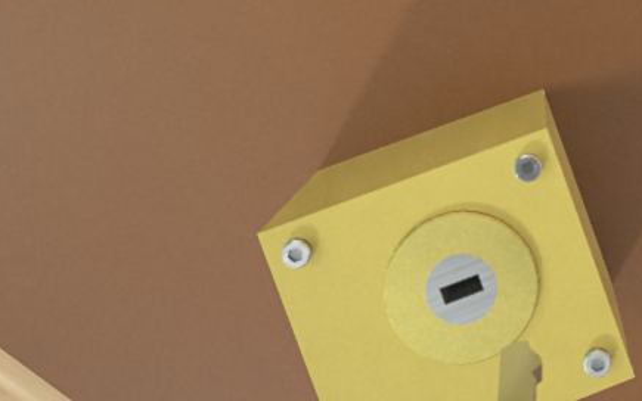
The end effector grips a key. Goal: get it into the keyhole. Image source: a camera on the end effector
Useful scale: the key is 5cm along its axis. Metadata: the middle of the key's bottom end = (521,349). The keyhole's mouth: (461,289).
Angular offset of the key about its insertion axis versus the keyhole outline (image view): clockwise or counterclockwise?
clockwise
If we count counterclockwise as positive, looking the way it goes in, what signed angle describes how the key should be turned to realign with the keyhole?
20°
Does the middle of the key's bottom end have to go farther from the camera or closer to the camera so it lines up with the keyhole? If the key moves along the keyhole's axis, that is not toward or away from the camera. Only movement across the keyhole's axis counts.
Closer
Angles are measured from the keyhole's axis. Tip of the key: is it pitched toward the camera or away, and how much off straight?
Away, 4°
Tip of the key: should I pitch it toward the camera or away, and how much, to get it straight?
Toward, 4°
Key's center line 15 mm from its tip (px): (521,392)
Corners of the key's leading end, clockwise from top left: (515,341), (527,340), (527,357), (515,357)
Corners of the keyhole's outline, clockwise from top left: (438,288), (478,273), (484,290), (445,305)
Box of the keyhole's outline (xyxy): [438, 273, 484, 305]
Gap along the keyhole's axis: 12.0 mm
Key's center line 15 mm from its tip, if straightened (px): (520,399)
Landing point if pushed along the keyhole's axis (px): (522,316)
